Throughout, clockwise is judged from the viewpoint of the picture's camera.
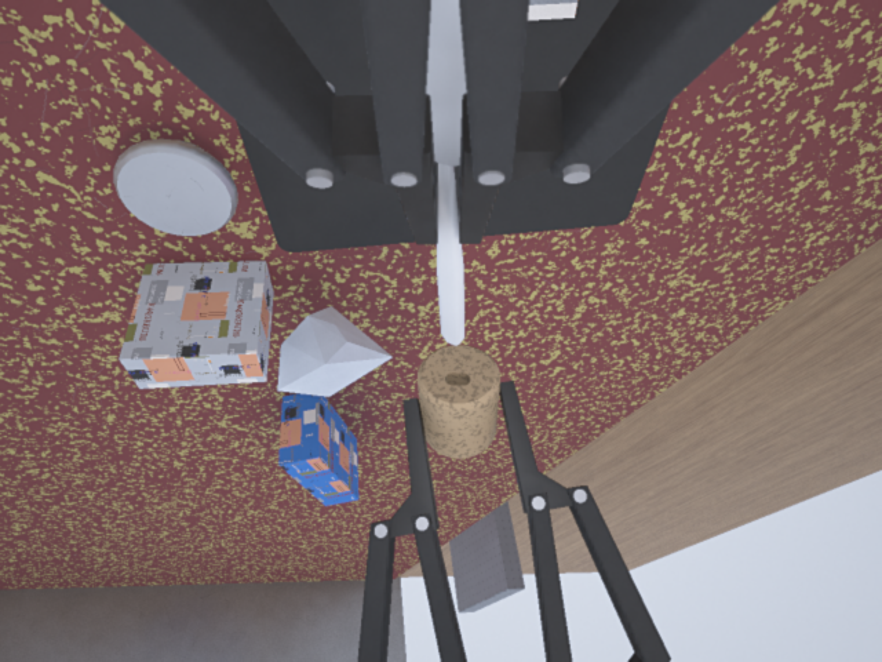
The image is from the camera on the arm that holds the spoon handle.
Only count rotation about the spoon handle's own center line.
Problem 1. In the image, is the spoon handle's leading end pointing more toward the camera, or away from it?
away
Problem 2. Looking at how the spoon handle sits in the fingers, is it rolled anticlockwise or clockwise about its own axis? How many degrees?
clockwise, 27 degrees
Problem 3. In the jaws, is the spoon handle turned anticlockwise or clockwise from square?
clockwise
